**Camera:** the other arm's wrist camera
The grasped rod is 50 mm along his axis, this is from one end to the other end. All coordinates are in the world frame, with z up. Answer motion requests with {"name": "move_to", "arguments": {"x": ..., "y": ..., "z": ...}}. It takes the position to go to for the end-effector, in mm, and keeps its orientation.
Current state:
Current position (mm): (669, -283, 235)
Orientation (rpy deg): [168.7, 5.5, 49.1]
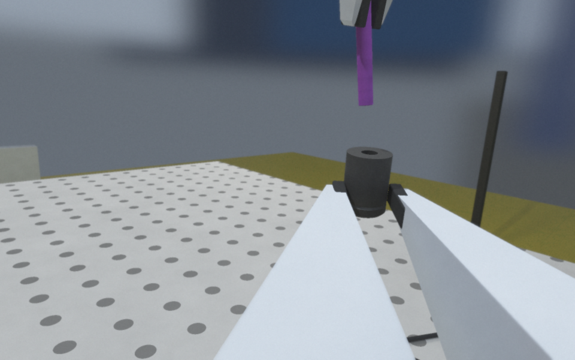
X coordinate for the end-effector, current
669 mm
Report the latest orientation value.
[168.7, 5.5, 49.1]
